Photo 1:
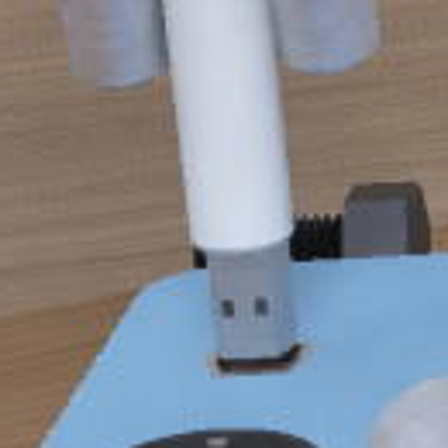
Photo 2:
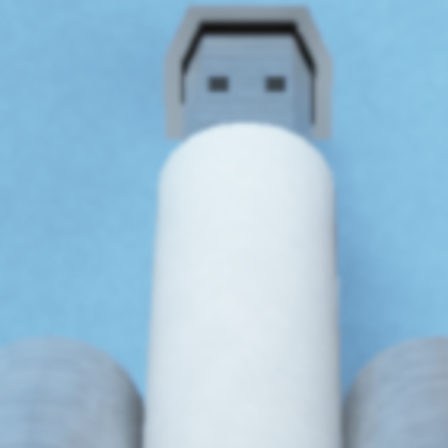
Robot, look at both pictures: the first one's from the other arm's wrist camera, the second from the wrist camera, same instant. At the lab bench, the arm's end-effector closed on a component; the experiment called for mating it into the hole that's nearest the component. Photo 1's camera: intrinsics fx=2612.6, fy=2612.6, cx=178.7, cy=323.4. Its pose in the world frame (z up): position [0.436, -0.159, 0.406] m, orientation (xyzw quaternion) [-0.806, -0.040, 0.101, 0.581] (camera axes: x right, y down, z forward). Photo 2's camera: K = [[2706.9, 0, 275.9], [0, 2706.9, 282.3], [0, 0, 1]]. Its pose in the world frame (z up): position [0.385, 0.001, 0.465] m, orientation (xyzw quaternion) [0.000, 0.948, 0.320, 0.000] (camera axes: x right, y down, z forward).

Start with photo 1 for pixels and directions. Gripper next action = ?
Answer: It's lined up and straight, so guide it straight in.
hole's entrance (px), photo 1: [257, 359]
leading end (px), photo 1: [256, 348]
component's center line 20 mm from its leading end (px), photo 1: [235, 163]
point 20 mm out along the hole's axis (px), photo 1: [236, 174]
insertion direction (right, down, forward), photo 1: [0.12, 0.95, 0.30]
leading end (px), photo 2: [248, 83]
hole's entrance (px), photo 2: [248, 73]
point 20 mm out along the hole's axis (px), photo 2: [245, 260]
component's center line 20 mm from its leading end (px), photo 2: [245, 273]
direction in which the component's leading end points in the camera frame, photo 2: [0.00, -0.61, 0.80]
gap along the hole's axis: 1 mm
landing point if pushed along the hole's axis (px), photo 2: [248, 74]
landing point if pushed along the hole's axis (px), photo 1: [257, 359]
